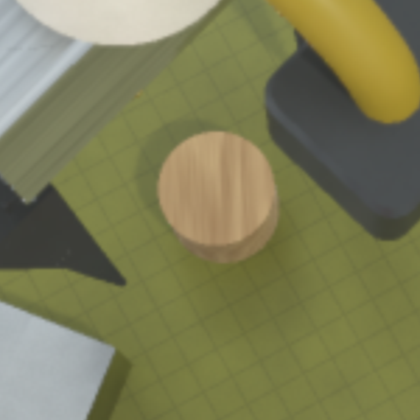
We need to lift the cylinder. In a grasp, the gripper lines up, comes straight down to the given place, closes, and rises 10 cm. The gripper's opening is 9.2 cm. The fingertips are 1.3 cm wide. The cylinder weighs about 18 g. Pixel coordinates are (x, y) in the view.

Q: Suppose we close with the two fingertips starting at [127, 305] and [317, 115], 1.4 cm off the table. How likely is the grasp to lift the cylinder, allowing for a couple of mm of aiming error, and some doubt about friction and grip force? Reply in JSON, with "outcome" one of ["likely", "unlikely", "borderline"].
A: {"outcome": "likely"}
